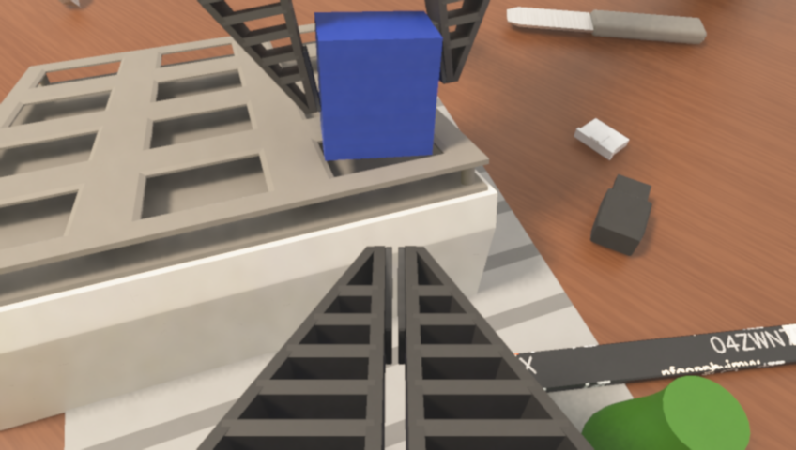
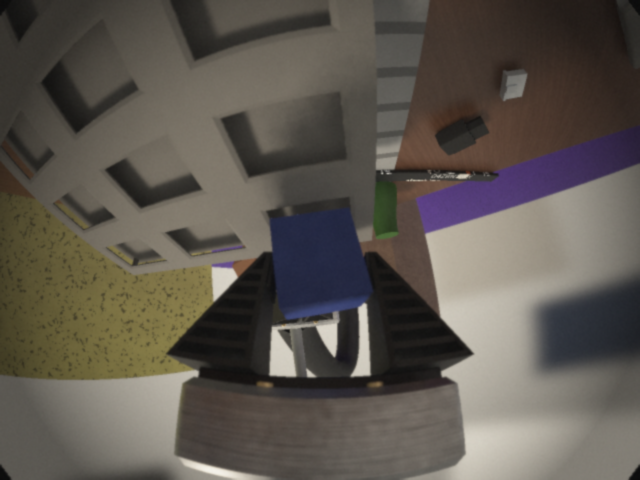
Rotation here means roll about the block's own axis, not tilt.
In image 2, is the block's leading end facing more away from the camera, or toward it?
Away
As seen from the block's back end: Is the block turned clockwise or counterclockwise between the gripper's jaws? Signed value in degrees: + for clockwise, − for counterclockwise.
1
